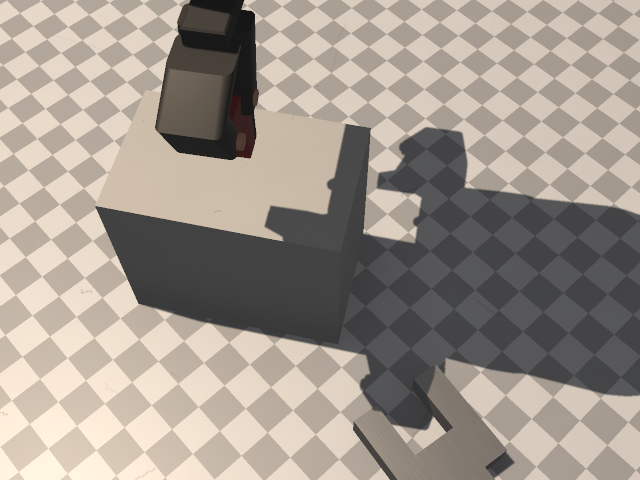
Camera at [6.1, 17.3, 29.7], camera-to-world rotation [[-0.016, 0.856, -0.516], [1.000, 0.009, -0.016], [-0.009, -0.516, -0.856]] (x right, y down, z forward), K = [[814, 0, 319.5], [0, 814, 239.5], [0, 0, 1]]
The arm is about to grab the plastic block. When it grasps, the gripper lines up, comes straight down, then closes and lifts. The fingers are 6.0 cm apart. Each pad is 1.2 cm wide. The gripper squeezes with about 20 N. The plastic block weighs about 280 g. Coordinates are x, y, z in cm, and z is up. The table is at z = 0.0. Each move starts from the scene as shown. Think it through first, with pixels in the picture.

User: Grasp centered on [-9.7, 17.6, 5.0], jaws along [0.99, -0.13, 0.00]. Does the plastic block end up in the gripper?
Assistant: Open fingertips: [328, 291] and [351, 152]
Their height above the table: 5.0 cm
Way in: clear.
The fingers overlap it by 2.3 cm from their tips.
Width at the pads: 5.1 cm
Once gripped, the pads press on it head-on.
Weight: about 280 g
Center of mass: [246, 222], 3.8 cm horizontally from the middle of where it's gripped
The pads can hold that.
Answer: Yes

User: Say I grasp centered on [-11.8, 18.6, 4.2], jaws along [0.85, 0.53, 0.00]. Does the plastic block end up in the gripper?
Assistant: Open fingertips: [327, 130] and [413, 240]
Their height above the table: 4.2 cm
Way in: clear.
The fingers overlap it by 3.1 cm from their tips.
They meet a corner or a slope.
That's too steep for friction to hold.
Answer: No.
